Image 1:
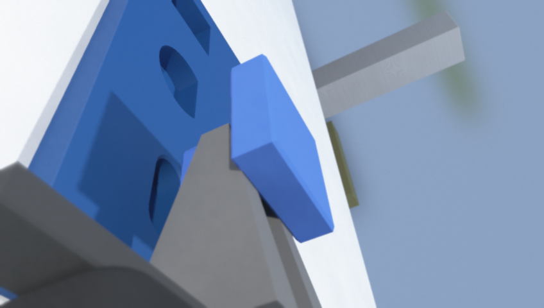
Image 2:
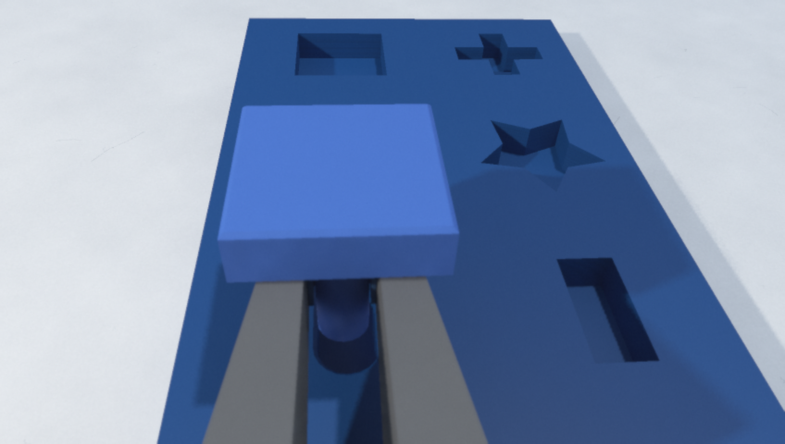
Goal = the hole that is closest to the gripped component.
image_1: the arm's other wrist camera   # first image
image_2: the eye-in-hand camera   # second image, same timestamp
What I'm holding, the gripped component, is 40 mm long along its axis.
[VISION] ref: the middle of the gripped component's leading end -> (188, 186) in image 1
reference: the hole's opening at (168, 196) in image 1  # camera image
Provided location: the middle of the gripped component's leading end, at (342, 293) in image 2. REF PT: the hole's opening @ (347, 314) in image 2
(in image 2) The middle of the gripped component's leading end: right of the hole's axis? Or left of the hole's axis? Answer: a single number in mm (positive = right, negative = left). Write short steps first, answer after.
Leading end at (342, 293), hole at (347, 314)
Gap along the axis ≈ 8.7 mm
Pushed straight in, it lands at (343, 316)
Its miss has a component of 4.1 px left
Scale that way ≈ 4.02 px/mm
Offset = 4.1 / 4.02 = 1.0 mm
So: -1.0

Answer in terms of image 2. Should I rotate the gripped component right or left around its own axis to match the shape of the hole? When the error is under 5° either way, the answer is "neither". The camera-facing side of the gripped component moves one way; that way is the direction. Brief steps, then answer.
Across its leading end, its midline runs from (323, 294) to (362, 293)
Matched to the hole, that would run from (323, 294) to (362, 293)
So it's rolled about 0°
So: neither

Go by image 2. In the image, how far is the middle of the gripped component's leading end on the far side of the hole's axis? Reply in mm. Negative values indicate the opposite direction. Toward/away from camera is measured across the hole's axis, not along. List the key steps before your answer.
Image 2: leading end at (342, 293), hole at (347, 314)
Image 1: leading end at (188, 186), hole at (168, 196)
Let g be the gap along the axis, d the offset away from image 2's camera, and s the offset to the right in image 2
s ≈ -1.0 mm
In image 2 it looks 5.0 mm out along the axis: 0.63 g + 0.78 d = 5.0
In image 1 it looks 7.1 mm out along the axis: 0.87 g + 0.37 d + 0.32 s = 7.1
Solving: g = 8.8 mm, d = -0.7 mm
So: -0.7

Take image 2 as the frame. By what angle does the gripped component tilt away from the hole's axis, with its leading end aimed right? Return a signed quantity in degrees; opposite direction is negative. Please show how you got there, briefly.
Leading end at (342, 293)
30 mm back along its center line: (339, 198)
If it were straight, that would be at (340, 198)
The difference has a component of 0.7 px left
At about 4.86 px/mm, that's 0.7 / 4.86 = 0.1 mm
Its rear end leans asin(0.1 / 30) = 0° that way
So: 0

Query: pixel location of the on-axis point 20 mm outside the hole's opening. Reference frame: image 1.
(220, 175)

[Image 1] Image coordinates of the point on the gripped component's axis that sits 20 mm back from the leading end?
(242, 164)

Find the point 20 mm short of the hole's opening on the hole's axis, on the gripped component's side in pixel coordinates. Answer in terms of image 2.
(346, 259)

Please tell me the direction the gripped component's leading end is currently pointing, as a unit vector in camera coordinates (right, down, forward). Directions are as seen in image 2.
[-0.03, 0.73, 0.68]

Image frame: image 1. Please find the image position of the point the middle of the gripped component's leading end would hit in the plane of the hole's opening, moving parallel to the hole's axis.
(166, 195)
